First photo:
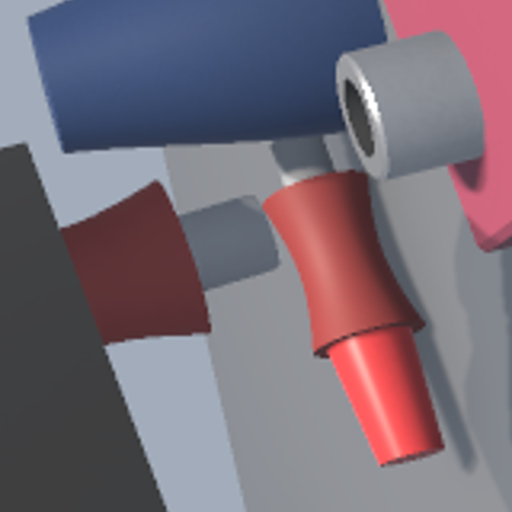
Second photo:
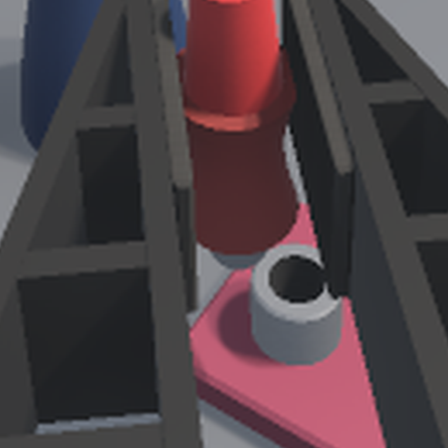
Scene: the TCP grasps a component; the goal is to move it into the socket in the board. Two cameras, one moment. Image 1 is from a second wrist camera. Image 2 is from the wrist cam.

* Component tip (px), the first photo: (264,231)
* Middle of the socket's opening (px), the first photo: (358,118)
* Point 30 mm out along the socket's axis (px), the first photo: (36,199)
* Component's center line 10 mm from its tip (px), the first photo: (160,262)
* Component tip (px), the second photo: (238,245)
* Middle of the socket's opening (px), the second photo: (297,279)
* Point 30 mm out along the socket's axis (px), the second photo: (300,103)
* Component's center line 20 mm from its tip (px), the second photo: (234,131)
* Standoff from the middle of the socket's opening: 10 mm
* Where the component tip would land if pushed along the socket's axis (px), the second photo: (239,303)
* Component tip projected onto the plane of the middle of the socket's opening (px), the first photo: (377,203)
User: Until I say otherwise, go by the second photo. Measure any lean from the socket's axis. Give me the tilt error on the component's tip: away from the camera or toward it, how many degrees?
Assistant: Away from the camera, 3°
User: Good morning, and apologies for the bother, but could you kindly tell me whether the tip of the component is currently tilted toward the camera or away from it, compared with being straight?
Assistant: Away
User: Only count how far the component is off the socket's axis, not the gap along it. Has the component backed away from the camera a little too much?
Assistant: No
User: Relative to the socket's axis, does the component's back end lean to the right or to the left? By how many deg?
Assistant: 0 degrees
